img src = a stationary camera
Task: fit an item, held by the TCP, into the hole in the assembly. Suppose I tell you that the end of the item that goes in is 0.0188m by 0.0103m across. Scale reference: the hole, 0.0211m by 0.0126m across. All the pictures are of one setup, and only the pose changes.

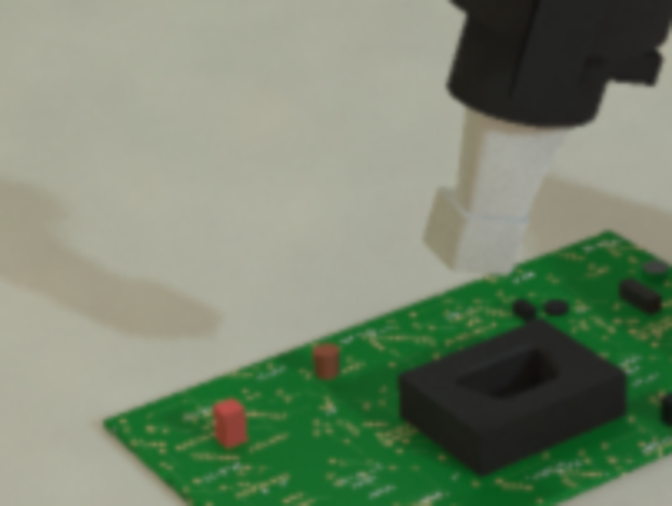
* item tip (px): (473, 258)
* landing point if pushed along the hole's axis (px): (476, 389)

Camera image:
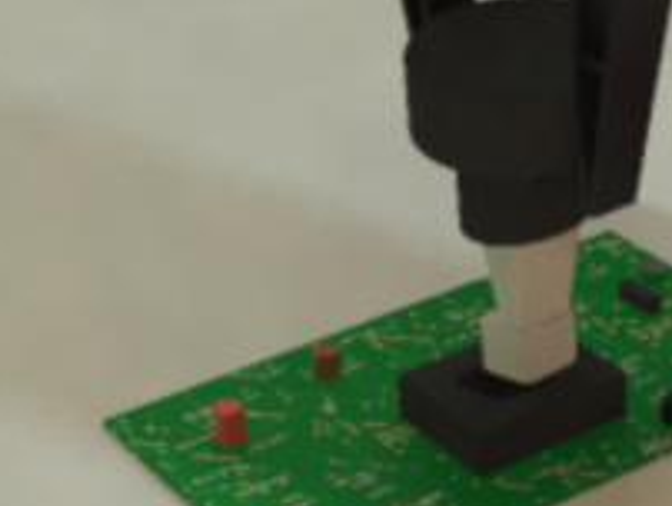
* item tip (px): (536, 361)
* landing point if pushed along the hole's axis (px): (536, 378)

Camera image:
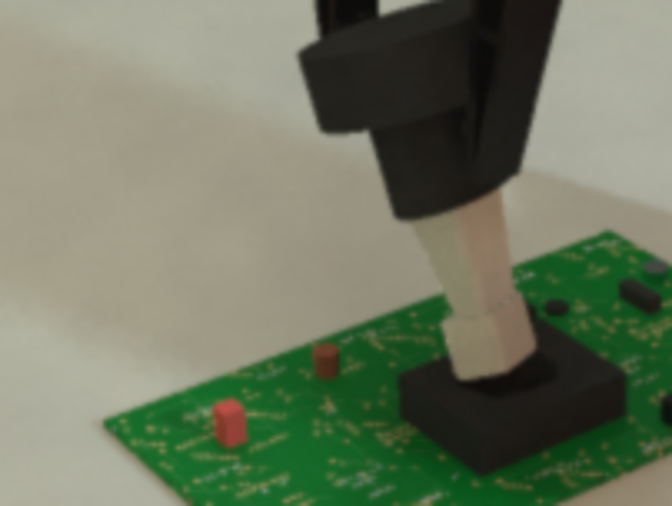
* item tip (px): (501, 361)
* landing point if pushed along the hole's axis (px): (502, 374)

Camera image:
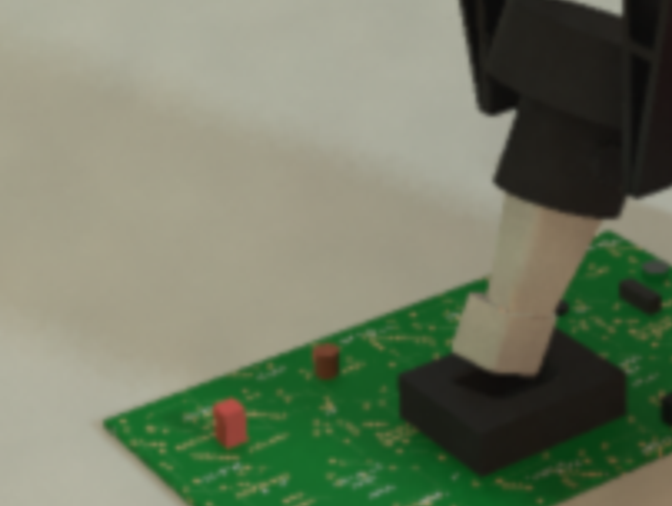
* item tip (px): (499, 362)
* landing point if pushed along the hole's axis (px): (499, 378)

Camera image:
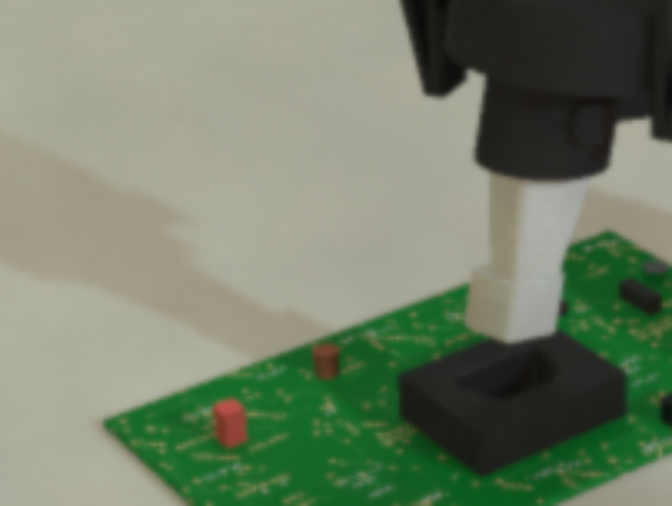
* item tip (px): (515, 328)
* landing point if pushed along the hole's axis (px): (515, 381)
